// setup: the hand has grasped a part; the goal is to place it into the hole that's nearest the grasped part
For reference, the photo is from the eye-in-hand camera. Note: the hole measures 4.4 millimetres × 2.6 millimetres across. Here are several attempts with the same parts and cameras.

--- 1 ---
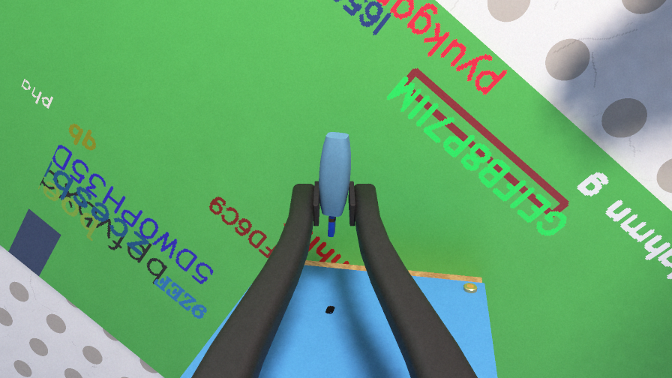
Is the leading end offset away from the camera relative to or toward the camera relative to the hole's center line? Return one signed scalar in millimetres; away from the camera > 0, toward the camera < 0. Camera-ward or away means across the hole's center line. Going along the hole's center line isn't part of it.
+1.1
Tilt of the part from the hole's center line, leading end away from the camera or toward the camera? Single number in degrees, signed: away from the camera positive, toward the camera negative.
+3
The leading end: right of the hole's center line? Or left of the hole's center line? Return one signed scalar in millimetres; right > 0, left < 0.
+1.4
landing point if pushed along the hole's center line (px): [334, 307]
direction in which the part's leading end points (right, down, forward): [-0.06, 0.92, 0.39]

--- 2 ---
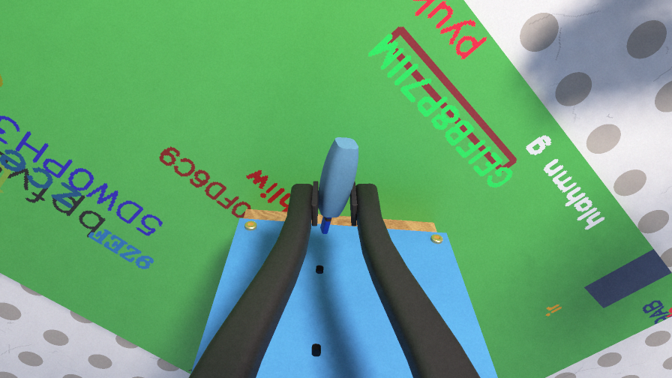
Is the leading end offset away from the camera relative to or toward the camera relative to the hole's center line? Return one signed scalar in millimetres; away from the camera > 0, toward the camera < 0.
-2.9
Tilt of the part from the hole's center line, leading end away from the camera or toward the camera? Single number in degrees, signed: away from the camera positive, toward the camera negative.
+2
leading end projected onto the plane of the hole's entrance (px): [319, 275]
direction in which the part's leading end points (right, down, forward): [-0.21, 0.81, 0.55]

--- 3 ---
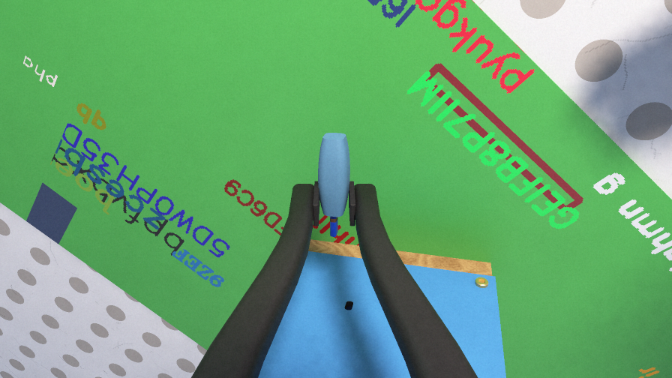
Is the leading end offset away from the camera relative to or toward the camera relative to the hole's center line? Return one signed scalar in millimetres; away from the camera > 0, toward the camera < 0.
-0.6
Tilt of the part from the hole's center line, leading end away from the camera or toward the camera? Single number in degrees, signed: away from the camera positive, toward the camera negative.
-5
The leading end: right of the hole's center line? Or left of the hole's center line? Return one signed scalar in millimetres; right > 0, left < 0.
-4.7
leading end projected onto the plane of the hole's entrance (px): [336, 307]
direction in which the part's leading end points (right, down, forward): [-0.01, 0.91, 0.42]

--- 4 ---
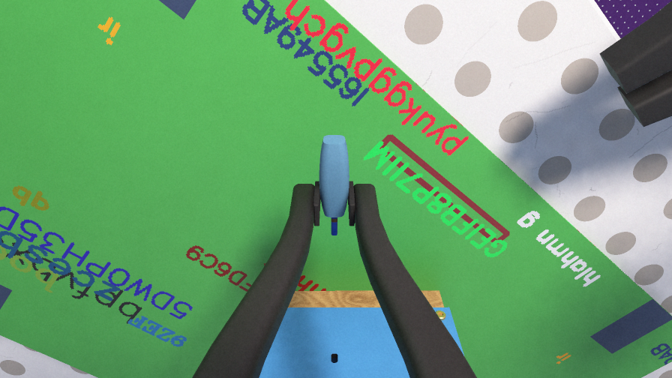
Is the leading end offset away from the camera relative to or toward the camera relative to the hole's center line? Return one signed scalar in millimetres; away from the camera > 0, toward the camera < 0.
0.0
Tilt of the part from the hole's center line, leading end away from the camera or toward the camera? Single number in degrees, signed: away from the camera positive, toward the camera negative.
0
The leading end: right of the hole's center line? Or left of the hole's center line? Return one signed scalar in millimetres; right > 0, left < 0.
0.0
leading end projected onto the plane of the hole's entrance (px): [334, 358]
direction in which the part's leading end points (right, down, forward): [0.00, 0.86, 0.51]

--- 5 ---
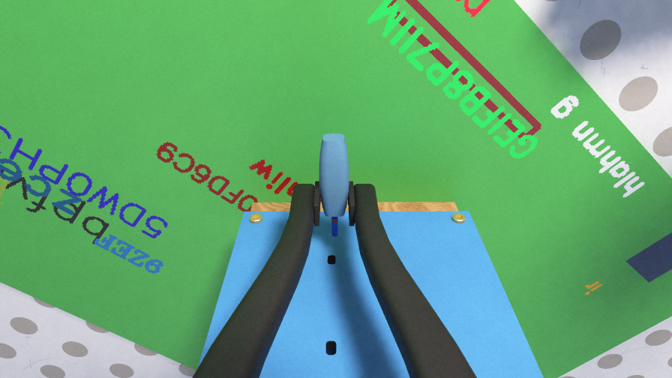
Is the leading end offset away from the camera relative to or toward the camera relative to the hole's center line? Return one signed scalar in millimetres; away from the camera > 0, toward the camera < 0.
+3.5
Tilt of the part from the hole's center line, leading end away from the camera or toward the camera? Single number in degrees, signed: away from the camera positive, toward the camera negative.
-6
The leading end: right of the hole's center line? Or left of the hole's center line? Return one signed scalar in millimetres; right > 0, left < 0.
+1.1
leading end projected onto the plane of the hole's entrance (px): [334, 252]
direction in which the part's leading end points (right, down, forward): [0.01, 0.89, 0.46]
